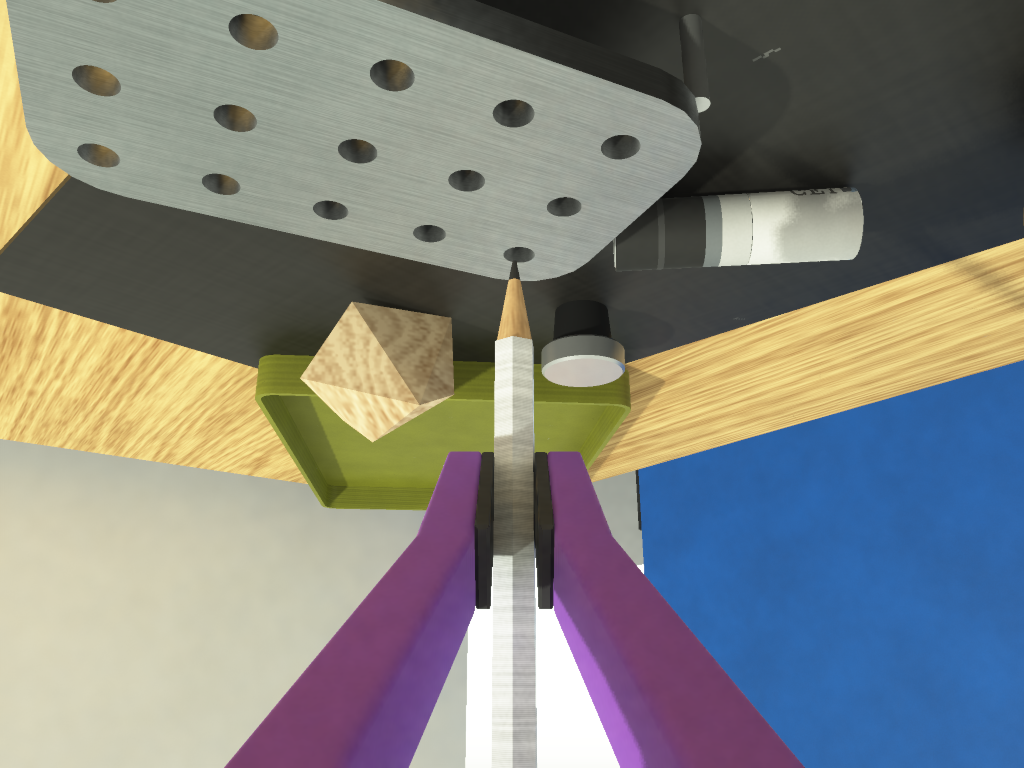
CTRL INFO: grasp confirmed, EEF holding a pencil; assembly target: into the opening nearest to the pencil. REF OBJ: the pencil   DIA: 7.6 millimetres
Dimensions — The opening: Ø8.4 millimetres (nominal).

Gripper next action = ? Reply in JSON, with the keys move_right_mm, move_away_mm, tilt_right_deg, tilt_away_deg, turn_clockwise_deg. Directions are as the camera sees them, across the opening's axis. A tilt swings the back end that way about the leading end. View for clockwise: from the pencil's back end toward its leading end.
{"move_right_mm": -0.2, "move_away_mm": -0.4, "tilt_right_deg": 0, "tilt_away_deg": 0, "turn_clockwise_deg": 0}
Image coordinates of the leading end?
(514, 261)
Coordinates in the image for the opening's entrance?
(513, 113)
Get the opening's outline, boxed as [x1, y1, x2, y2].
[492, 99, 534, 127]
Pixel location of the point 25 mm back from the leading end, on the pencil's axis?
(514, 386)
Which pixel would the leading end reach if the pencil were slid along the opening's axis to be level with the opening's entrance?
(514, 115)
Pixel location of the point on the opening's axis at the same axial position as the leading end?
(513, 260)
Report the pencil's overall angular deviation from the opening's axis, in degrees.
0
